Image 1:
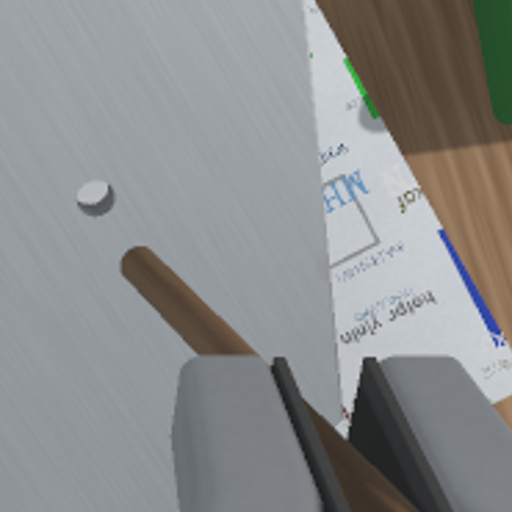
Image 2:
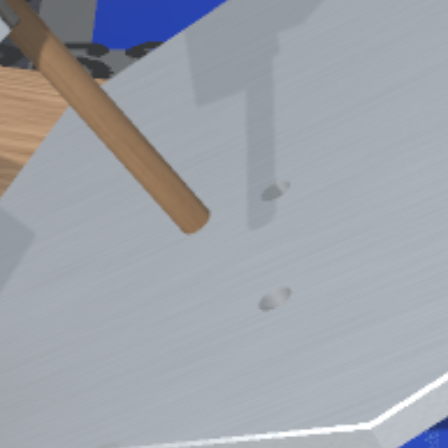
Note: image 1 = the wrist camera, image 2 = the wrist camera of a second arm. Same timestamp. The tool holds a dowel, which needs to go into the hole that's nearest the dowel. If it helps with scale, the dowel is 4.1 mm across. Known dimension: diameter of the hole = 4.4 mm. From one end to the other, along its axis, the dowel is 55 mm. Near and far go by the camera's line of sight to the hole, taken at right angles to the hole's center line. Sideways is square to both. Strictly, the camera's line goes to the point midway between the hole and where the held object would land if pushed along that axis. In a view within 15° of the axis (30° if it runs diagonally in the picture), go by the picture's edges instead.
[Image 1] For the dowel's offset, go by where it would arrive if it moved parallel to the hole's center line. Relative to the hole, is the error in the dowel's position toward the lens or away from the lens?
Away from the lens
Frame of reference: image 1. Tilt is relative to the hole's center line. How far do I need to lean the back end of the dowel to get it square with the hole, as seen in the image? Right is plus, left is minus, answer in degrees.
-9°
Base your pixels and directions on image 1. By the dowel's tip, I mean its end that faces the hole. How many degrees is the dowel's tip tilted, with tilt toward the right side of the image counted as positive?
-9°
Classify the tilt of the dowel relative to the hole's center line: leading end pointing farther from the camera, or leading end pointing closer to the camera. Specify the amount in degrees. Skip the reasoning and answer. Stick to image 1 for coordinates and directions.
closer, 5°
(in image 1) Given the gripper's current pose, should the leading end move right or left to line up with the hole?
left
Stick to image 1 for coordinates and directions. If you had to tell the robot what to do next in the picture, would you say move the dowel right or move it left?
I'd say move it left.
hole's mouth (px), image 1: (95, 198)
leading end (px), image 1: (138, 263)
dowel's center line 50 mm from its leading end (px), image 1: (377, 506)
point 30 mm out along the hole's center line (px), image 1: (149, 304)
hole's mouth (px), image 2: (274, 298)
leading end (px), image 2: (196, 221)
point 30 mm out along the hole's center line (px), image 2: (154, 105)
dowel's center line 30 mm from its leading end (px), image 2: (45, 50)
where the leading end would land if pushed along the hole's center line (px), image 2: (252, 310)
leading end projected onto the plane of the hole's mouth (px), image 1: (113, 216)
